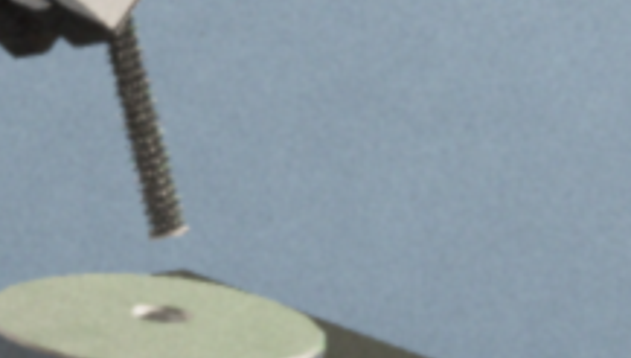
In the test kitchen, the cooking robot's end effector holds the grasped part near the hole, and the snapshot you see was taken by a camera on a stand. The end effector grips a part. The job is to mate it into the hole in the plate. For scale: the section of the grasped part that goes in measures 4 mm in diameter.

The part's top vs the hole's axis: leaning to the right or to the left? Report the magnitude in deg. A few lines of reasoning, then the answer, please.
Lower end at [169, 235]
10 mm back along its center line: [142, 127]
If it were straight, that would be at [177, 127]
The difference has a component of 34.6 px to the left
At about 11.13 px/mm, that's 34.6 / 11.13 = 3.1 mm
Its top leans asin(3.1 / 10) = 18° that way, so its lower end points to the right
So: Left, 18 deg
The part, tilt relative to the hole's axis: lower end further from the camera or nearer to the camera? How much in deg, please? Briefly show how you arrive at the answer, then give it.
If it were straight, the part would be seen about 76° from end-on
It's seen about 85° from end-on
Its top leans 85 - 76 = 9° further from the camera, so its lower end points nearer to the camera
So: Nearer, 9 deg
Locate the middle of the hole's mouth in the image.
[162, 314]
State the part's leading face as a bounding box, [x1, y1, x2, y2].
[148, 230, 189, 241]
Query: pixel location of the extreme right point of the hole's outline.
[189, 316]
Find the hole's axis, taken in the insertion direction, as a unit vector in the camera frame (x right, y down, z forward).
[-0.08, 0.94, 0.34]
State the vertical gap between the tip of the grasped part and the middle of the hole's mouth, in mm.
7.4 mm
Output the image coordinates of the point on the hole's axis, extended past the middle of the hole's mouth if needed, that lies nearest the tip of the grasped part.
[168, 235]
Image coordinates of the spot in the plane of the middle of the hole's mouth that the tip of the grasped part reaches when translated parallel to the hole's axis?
[163, 314]
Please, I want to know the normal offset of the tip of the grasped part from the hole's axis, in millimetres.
0.2 mm
